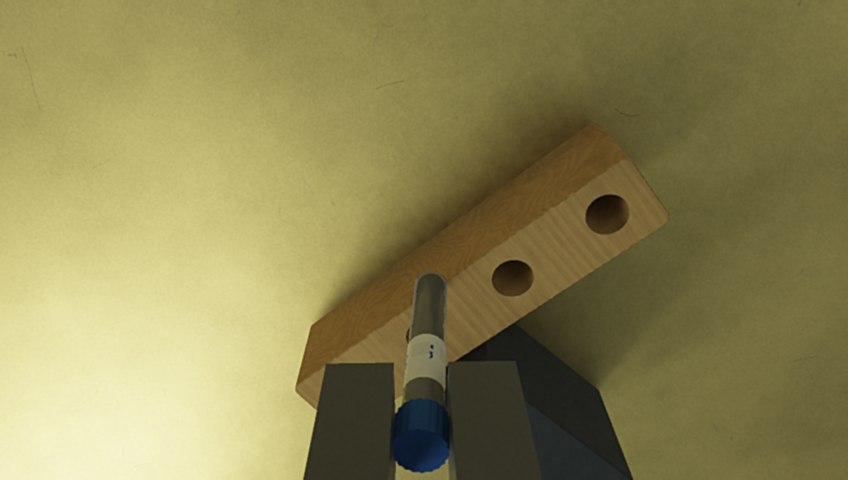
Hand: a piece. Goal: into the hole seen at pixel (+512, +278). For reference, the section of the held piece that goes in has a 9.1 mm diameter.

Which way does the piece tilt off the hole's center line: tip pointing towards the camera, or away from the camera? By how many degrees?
away, 0.7°

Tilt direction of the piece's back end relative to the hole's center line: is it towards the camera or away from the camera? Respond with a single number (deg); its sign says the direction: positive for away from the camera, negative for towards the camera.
-0.7

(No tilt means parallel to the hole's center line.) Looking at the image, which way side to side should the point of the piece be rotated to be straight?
Left

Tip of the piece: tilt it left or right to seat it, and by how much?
Left by 3.1°

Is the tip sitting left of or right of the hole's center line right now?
left

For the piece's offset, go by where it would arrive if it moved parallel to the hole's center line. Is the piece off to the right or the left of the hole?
It's off to the left.

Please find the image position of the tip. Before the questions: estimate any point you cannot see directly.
(431, 282)

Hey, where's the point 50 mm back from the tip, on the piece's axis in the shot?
(423, 398)

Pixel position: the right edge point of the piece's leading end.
(445, 280)

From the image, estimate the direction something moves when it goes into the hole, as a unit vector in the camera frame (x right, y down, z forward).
[-0.01, -0.44, 0.90]

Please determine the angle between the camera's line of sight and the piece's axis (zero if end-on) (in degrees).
29.8°

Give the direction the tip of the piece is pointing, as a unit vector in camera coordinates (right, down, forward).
[0.04, -0.44, 0.90]

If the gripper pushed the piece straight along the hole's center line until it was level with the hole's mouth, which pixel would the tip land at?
(431, 282)
